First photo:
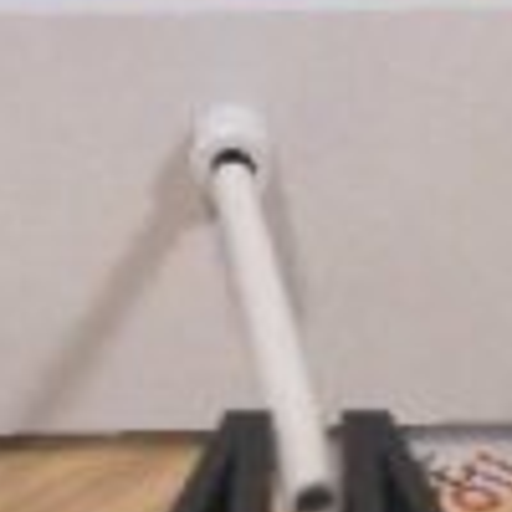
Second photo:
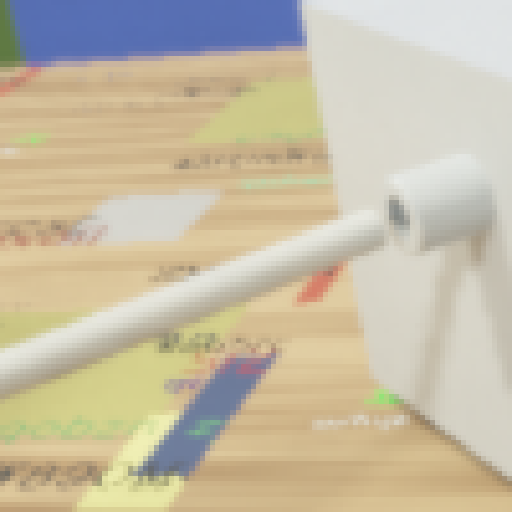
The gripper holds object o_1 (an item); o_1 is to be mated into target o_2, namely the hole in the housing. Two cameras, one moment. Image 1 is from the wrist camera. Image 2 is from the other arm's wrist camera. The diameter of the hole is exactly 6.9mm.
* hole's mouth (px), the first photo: (232, 169)
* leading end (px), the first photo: (232, 182)
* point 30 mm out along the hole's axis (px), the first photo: (232, 251)
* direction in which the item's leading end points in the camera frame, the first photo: [-0.14, -0.32, 0.94]
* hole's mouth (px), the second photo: (399, 217)
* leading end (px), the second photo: (374, 228)
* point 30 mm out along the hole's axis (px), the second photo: (209, 282)
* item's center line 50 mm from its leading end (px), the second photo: (55, 355)
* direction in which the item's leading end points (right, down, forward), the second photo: [0.78, -0.34, 0.52]
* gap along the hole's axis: 4 mm
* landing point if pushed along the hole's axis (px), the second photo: (399, 219)
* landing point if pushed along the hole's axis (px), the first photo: (232, 172)

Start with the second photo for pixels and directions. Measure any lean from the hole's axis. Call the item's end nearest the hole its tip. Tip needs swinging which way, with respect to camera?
Toward the camera.

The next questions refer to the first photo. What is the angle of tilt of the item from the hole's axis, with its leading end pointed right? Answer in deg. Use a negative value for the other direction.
-5

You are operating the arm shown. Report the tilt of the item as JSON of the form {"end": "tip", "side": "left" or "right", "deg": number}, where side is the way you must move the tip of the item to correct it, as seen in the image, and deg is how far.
{"end": "tip", "side": "right", "deg": 5}
